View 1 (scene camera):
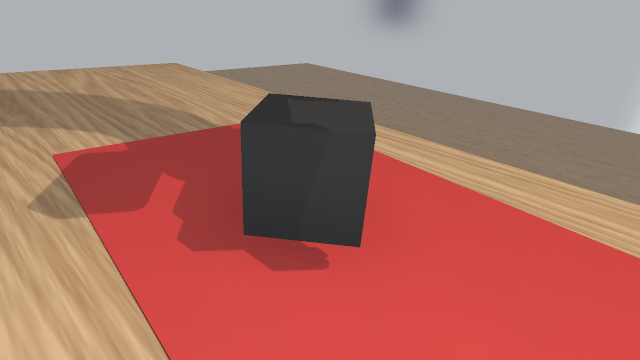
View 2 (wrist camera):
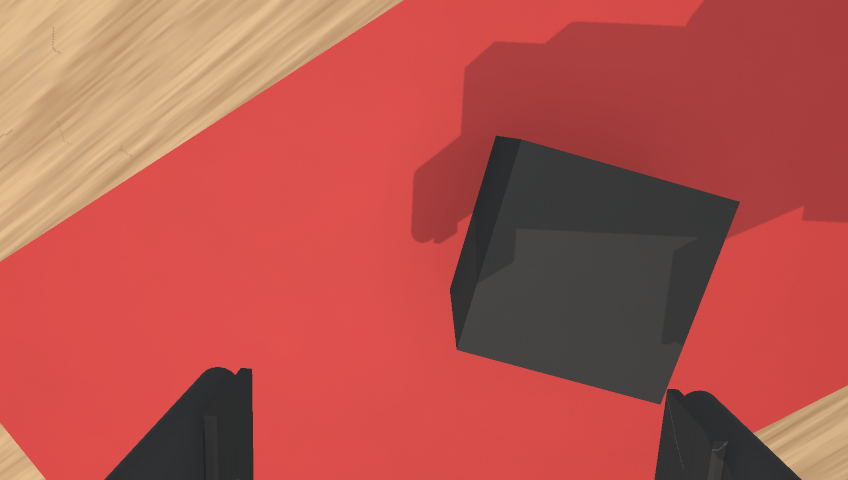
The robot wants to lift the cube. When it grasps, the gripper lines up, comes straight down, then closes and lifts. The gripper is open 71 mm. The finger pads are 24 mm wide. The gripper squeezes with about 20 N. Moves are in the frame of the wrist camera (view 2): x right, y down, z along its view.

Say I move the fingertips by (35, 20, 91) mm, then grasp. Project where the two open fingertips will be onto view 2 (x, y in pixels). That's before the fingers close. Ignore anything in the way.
(438, 398) and (649, 409)

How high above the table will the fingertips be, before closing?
26 mm

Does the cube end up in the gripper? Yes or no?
No

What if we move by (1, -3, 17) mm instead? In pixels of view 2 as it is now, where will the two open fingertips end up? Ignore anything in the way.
(283, 388) and (627, 405)
